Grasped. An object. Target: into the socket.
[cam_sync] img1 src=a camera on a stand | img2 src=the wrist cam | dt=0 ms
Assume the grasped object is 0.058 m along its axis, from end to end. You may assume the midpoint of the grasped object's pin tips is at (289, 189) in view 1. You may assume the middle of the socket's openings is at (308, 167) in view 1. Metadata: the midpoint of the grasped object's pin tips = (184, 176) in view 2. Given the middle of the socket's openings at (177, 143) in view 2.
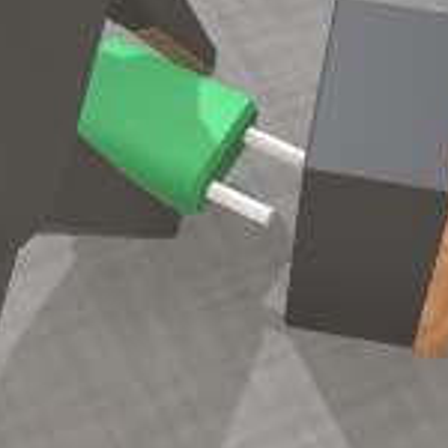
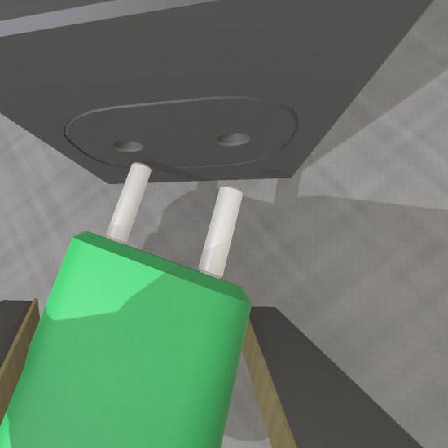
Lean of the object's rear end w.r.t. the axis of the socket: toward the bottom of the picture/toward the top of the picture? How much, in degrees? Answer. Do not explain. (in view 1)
15.2° up
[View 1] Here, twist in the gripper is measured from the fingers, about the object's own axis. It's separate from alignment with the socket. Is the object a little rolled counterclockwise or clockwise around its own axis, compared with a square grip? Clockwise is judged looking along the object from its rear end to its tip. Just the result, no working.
Counterclockwise
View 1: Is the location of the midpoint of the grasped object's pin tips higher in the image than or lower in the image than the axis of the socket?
Lower
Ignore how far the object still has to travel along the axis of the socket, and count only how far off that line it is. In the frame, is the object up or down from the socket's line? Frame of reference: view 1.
It's down from the line in the frame.
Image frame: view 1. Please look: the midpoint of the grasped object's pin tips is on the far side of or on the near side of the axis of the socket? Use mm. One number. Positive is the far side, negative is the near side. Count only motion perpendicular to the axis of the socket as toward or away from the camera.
+7.4
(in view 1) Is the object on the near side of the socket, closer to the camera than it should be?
No
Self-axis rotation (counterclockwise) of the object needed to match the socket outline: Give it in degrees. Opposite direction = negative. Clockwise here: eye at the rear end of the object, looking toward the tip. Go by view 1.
-0.1
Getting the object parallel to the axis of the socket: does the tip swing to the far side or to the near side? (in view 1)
Far side
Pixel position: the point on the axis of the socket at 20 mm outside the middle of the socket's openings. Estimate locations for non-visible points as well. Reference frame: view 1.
(223, 153)
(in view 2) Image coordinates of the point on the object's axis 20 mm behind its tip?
(154, 275)
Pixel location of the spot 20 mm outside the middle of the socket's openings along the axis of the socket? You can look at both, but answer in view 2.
(178, 261)
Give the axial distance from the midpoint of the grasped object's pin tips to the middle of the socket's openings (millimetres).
3.7
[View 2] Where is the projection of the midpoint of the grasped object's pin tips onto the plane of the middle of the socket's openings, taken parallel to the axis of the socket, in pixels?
(184, 159)
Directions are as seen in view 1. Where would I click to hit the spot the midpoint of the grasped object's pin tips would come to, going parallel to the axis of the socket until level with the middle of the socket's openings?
(305, 192)
